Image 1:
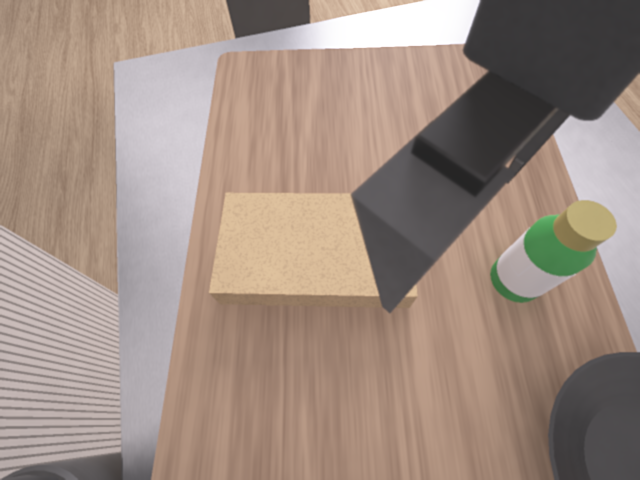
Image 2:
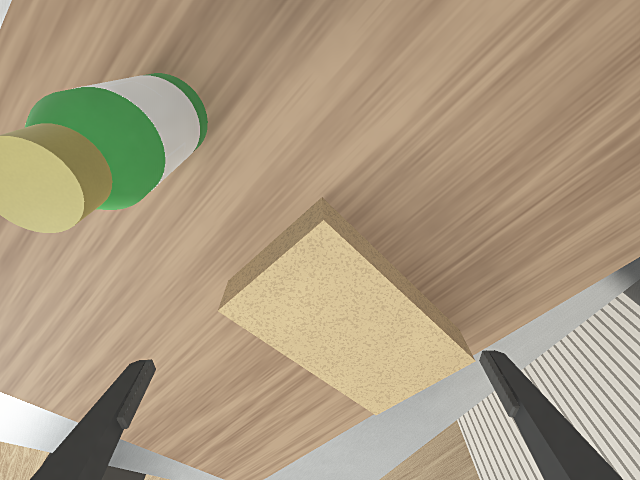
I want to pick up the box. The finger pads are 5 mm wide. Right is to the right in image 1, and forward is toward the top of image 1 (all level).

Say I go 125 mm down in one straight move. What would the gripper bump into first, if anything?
The table
